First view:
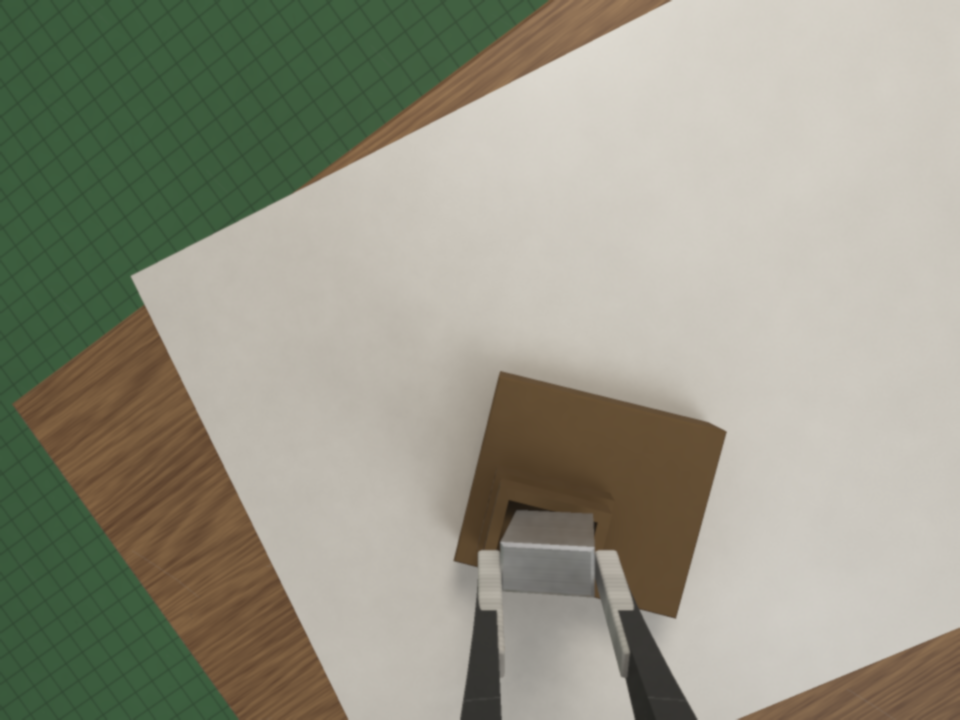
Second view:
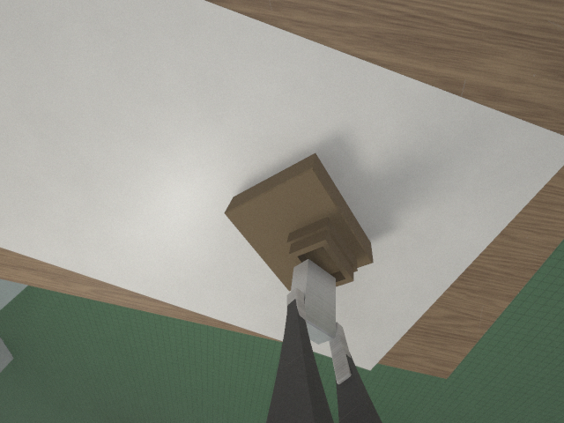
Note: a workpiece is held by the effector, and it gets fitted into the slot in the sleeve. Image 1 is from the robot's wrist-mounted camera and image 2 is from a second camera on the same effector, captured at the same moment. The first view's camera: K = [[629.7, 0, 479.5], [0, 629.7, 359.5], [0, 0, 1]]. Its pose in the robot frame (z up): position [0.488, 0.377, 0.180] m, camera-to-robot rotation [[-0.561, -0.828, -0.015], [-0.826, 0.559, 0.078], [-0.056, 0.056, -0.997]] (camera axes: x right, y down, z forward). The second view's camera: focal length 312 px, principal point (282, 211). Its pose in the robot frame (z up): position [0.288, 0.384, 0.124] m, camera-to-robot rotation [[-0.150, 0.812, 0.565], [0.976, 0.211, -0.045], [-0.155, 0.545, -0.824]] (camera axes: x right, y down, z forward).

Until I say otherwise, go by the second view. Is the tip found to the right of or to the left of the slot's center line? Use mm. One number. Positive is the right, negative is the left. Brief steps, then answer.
Tip at (314, 271), slot at (321, 267)
Gap along the axis ≈ 3.4 mm
Pushed straight in, it lands at (315, 268)
Its miss has a component of 6.4 px to the left
Scale that way ≈ 1.59 px/mm
Offset = 6.4 / 1.59 = 4.0 mm
Answer: -4.0
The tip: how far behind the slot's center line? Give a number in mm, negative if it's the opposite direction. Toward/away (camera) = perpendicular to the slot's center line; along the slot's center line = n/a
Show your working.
The second view: tip at (314, 271), slot at (321, 267)
The first view: tip at (554, 531), slot at (546, 537)
Let g be the gap along the axis, d the offset away from the second view's camera, and s the offset to the right in the second view
s ≈ -4.0 mm
In the second view it looks 2.8 mm out along the axis: 0.69 g + 0.73 d + 0.01 s = 2.8
In the first view it looks -1.7 mm out along the axis: 0.33 g - 0.78 d + 0.54 s = -1.7
Solving: g = 3.3 mm, d = 0.8 mm
Answer: 0.8
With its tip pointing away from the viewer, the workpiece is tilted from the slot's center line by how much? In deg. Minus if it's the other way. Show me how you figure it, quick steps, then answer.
If it were straight, the workpiece would be seen about 44° from end-on
It's seen about 52° from end-on
Its rear end leans 52 - 44 = 8° away from the viewer, so its tip points toward the viewer
Answer: -8
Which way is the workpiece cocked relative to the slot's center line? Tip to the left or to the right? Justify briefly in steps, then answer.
Tip at (314, 271)
30 mm back along its center line: (312, 315)
If it were straight, that would be at (311, 310)
The difference has a component of 1.6 px to the right
At about 1.83 px/mm, that's 1.6 / 1.83 = 0.9 mm
Its rear end leans asin(0.9 / 30) = 2° that way, so its tip points to the left
Answer: Left
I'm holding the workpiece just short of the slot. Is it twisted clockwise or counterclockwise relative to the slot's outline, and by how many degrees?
Counterclockwise, 14 degrees.
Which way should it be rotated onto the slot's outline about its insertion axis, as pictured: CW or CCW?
CW
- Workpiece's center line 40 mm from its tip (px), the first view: (546, 569)
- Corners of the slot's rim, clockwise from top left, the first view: (508, 499), (597, 522), (583, 576), (495, 553)
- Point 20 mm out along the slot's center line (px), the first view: (549, 560)
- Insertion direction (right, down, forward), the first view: [0.06, -0.06, 1.00]
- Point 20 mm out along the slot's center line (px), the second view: (319, 291)
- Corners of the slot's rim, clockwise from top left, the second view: (297, 256), (322, 246), (345, 279), (320, 287)
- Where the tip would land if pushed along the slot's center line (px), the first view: (553, 528)
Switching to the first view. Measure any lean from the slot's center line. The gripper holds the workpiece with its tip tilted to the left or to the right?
The tip is tilted to the right.
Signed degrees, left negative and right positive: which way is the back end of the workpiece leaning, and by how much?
-6°
